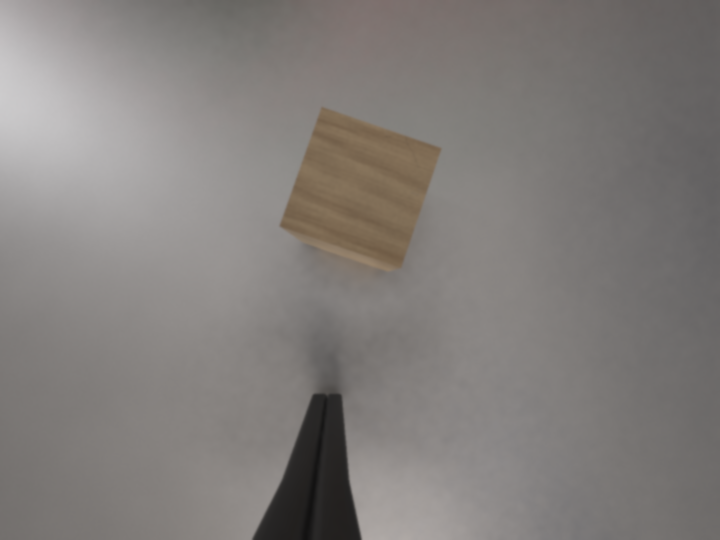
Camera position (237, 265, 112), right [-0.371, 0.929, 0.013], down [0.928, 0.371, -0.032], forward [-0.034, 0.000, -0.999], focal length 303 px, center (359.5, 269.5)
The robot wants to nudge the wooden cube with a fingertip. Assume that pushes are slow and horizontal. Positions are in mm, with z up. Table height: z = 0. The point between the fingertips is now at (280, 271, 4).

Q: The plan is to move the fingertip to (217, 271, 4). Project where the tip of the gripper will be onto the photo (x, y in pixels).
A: (392, 235)

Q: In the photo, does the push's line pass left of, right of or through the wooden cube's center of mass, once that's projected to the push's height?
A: Right of it

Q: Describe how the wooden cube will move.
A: It slides, and turns counterclockwise by about 30° (seen from above).
